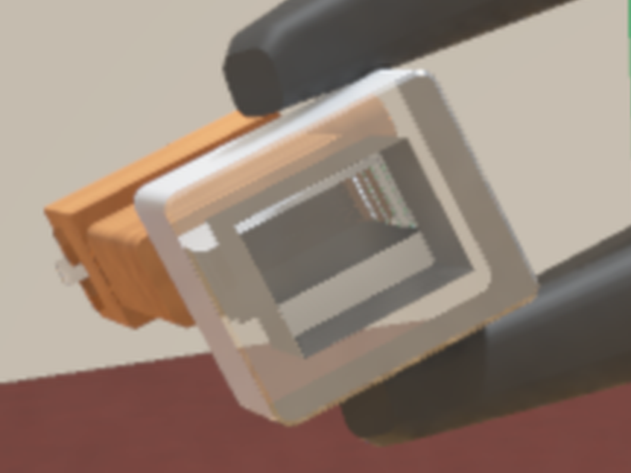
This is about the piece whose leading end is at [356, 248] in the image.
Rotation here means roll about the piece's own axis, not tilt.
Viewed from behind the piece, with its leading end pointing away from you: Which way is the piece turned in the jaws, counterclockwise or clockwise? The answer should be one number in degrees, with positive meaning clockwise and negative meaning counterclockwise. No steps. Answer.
9
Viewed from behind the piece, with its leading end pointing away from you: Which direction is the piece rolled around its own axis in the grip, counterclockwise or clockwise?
clockwise
